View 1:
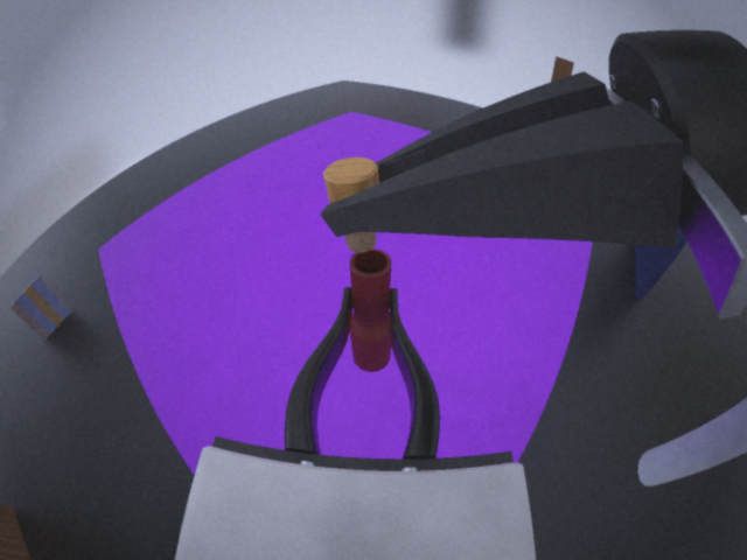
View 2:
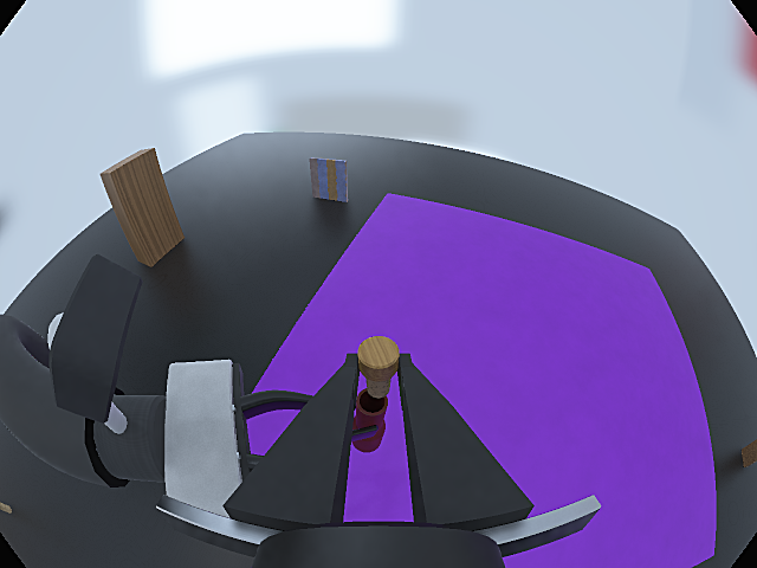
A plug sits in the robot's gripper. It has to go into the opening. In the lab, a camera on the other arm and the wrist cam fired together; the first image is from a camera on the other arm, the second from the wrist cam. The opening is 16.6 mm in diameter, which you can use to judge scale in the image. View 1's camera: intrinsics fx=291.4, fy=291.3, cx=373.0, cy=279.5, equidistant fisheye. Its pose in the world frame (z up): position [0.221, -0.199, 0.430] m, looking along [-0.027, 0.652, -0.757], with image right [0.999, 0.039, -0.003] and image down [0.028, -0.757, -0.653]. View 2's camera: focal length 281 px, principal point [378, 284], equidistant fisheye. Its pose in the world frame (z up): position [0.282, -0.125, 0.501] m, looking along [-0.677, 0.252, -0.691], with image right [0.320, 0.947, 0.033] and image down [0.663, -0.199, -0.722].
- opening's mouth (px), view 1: [370, 261]
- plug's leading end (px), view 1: [361, 242]
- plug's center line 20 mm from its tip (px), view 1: [356, 208]
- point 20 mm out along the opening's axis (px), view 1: [370, 228]
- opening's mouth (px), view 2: [372, 401]
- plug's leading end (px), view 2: [378, 388]
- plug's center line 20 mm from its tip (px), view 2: [378, 371]
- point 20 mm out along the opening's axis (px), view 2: [374, 387]
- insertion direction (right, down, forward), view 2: [-0.08, 0.73, 0.68]
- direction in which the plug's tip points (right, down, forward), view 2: [0.00, 0.77, 0.63]
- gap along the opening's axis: 8 mm
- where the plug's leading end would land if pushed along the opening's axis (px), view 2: [377, 393]
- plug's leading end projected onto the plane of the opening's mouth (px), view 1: [362, 254]
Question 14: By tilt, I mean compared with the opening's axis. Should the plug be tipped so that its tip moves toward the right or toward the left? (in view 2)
Its tip should move toward the left.
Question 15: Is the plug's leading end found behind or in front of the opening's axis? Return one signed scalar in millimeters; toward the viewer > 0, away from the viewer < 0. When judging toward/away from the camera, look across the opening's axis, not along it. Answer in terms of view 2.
-6
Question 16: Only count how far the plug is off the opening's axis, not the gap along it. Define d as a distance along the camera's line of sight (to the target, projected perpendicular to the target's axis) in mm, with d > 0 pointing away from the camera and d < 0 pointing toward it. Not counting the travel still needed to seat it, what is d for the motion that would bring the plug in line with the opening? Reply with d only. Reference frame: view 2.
-6
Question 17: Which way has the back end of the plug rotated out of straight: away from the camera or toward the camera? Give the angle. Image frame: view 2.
Away from the camera, 3°
